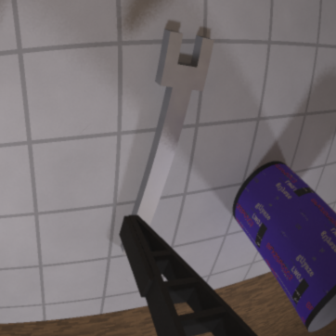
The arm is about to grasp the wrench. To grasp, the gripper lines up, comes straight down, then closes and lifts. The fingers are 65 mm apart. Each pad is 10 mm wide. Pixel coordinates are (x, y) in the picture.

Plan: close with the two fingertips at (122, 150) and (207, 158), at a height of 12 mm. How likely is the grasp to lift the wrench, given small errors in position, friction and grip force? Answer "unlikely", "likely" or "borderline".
unlikely
